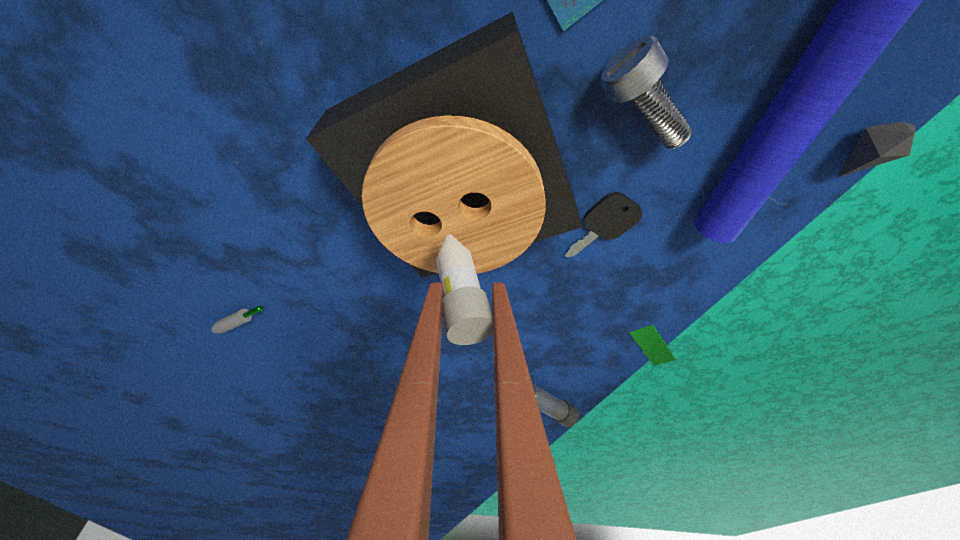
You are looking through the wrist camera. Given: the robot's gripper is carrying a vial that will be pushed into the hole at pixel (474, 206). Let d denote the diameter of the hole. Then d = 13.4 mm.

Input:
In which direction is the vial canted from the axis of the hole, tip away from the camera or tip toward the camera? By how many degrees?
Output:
1° toward
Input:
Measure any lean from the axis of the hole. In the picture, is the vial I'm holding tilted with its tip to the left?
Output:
Yes
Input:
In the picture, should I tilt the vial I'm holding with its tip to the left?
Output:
No
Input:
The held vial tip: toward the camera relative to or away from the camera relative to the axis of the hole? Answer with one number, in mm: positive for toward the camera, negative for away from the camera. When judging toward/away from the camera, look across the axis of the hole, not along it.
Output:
-6.9
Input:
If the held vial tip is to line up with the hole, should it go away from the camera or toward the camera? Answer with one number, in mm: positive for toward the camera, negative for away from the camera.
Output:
6.9
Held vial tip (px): [448, 237]
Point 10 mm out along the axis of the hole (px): [474, 222]
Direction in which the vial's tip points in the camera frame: [-0.21, -0.73, 0.65]
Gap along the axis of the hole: 12.0 mm
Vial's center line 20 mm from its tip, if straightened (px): [444, 275]
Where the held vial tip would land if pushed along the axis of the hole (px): [450, 218]
